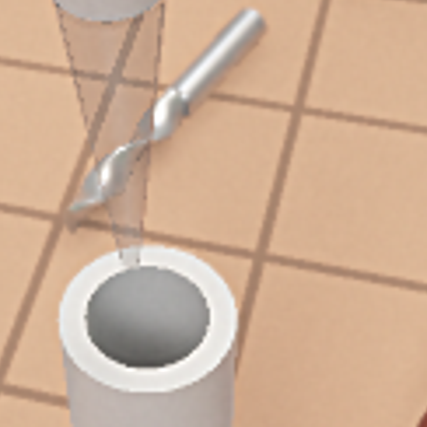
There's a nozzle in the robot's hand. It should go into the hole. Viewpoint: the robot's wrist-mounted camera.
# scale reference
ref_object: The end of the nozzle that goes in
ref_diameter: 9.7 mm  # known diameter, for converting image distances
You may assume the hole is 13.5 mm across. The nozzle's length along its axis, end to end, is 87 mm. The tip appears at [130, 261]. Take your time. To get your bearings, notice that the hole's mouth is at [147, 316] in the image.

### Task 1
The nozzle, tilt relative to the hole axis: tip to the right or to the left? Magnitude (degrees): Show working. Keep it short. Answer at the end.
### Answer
Tip at [130, 261]
30 mm back along its center line: [114, 50]
If it were straight, that would be at [117, 49]
The difference has a component of 3.6 px to the left
At about 11.45 px/mm, that's 3.6 / 11.45 = 0.3 mm
Its tail end leans asin(0.3 / 30) = 1° that way, so its tip points to the right
Answer: Right, 1 degree

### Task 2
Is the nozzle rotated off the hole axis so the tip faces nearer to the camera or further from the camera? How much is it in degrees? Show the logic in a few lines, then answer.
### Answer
If it were straight, the nozzle would be seen about 38° from end-on
It's seen about 38° from end-on
Its tail end leans 38 - 38 = 0°
Answer: 0 degrees

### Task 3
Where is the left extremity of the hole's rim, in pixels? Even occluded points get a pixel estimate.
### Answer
[84, 319]

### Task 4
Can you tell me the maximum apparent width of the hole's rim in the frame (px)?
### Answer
125 px

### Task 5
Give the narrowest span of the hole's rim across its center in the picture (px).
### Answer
102 px

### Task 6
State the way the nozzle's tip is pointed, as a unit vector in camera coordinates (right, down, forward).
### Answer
[0.07, 0.70, 0.71]

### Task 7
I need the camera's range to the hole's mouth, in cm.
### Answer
15.5 cm

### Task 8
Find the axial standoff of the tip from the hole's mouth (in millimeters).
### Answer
9.9 mm

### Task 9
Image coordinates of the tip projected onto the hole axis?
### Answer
[144, 259]

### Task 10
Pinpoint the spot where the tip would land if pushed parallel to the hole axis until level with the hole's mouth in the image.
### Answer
[133, 318]
